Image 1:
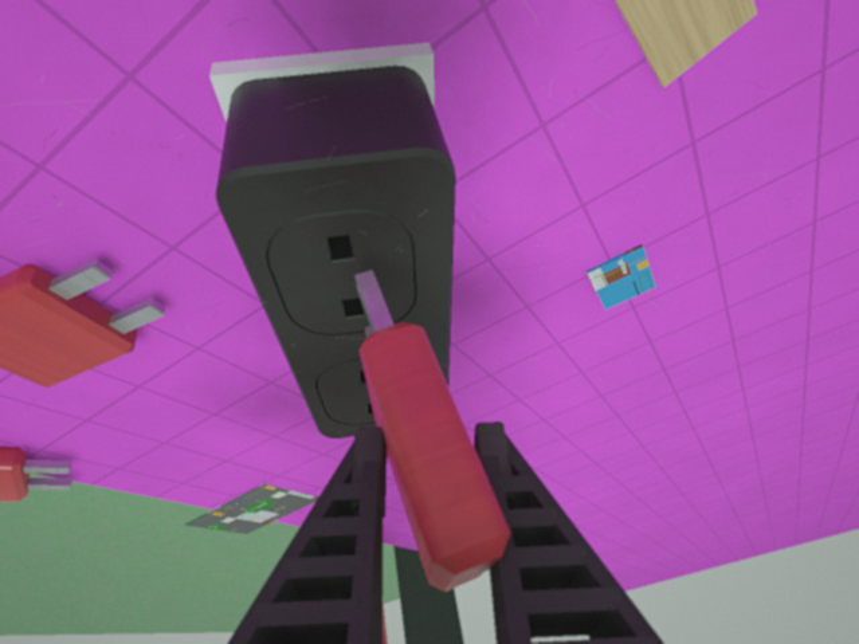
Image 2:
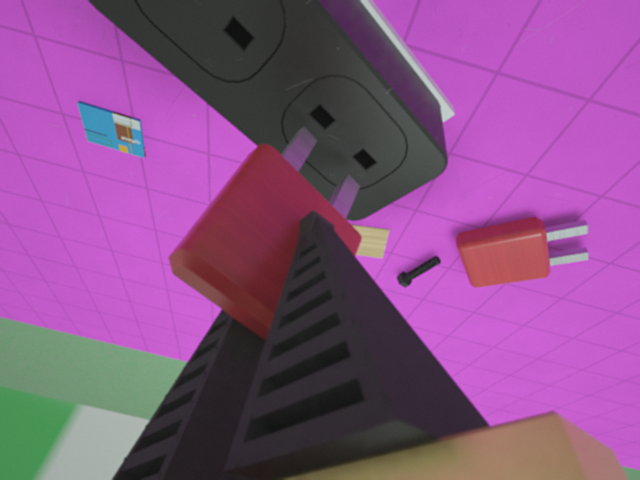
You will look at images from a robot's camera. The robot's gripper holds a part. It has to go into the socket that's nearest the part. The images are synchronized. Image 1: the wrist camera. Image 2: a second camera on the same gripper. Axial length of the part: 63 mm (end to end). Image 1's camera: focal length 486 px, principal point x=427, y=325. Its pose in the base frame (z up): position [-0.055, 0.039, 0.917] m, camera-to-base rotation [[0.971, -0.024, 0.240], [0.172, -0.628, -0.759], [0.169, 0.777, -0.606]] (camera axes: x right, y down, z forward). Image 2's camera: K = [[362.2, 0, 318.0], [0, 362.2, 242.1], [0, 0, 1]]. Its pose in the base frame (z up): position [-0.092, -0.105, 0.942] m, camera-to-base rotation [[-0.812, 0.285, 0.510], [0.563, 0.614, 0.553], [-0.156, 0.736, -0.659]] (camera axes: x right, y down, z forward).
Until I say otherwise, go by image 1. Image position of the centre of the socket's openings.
x=347, y=280
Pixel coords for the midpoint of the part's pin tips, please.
x=368, y=306
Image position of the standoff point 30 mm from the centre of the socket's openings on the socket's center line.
x=357, y=380
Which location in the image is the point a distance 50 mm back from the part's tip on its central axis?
x=442, y=506
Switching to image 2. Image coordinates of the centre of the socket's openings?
x=344, y=139
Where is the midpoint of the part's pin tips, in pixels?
x=329, y=159
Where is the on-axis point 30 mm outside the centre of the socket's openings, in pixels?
x=333, y=195
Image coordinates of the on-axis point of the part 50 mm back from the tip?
x=266, y=273
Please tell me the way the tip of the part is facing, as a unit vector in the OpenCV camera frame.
[0.35, -0.73, 0.58]
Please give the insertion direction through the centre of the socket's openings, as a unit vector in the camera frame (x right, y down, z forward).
[0.16, -0.74, 0.66]
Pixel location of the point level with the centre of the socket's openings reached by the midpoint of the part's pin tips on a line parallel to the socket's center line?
x=333, y=145
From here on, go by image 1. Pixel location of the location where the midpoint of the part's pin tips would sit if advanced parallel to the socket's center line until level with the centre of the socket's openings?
x=365, y=281
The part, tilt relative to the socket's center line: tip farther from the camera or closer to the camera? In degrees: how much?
Closer, 6 deg
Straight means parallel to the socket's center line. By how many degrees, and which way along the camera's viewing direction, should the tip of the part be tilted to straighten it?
6° away from the camera
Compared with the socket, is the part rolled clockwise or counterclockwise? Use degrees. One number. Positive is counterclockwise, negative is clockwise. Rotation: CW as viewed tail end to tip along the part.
0
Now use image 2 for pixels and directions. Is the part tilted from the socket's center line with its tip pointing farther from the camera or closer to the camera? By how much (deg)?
Closer, 5 deg
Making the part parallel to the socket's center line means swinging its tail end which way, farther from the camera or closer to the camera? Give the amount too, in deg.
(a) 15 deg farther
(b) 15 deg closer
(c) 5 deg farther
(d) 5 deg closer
d
